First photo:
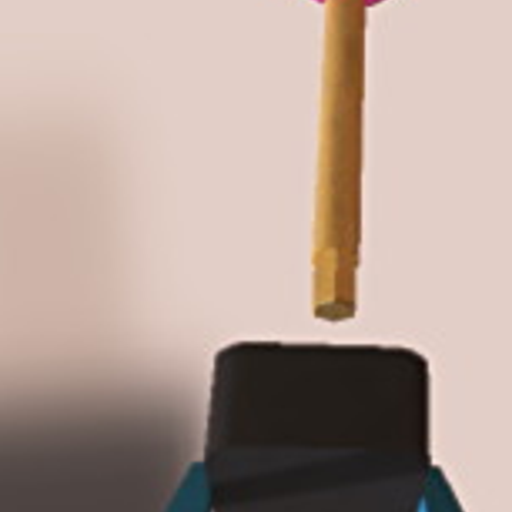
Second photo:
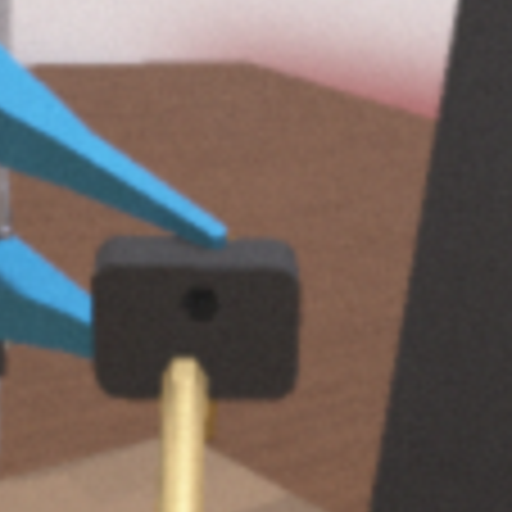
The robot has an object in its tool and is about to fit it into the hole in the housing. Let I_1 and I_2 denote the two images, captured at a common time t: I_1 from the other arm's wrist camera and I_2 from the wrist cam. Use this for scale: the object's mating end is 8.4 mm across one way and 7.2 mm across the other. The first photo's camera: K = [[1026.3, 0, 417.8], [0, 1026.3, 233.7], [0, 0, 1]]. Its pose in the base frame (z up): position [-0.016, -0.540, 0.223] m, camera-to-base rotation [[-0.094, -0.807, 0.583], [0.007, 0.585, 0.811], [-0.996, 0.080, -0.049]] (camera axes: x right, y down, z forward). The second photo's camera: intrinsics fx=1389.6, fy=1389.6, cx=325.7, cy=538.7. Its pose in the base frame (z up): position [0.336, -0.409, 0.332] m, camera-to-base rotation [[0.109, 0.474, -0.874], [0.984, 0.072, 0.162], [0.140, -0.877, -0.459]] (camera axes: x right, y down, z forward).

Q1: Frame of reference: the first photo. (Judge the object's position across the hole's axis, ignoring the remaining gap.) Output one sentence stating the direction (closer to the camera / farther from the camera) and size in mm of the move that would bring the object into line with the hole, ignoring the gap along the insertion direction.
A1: Move it 3 mm farther from the camera.
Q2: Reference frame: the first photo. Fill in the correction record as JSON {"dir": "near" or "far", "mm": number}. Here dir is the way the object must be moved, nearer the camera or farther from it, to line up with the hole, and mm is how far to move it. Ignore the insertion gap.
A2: {"dir": "far", "mm": 3}
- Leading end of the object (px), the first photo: (333, 312)
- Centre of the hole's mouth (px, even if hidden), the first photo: (275, 406)
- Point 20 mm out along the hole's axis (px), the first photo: (283, 298)
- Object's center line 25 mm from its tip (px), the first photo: (338, 191)
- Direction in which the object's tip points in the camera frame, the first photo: [0.01, 0.83, -0.56]
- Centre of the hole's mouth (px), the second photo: (200, 304)
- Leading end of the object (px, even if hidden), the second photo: (184, 375)
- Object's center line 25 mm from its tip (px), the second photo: (182, 435)
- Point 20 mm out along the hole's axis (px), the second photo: (199, 345)
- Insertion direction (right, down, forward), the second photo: [-0.07, -0.54, 0.84]
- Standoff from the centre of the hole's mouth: 16 mm
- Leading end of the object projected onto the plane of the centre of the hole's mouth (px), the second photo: (185, 341)
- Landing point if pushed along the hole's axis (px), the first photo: (330, 400)
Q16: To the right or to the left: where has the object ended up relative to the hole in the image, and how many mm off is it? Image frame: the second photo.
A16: To the left, 3 mm
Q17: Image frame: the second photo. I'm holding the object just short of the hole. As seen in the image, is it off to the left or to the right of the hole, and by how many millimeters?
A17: To the left, 3 mm
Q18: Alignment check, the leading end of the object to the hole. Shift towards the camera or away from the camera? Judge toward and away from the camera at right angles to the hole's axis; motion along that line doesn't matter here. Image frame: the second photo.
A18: Towards
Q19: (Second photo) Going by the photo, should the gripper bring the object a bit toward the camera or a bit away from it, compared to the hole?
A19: A bit toward the camera, 9 mm.
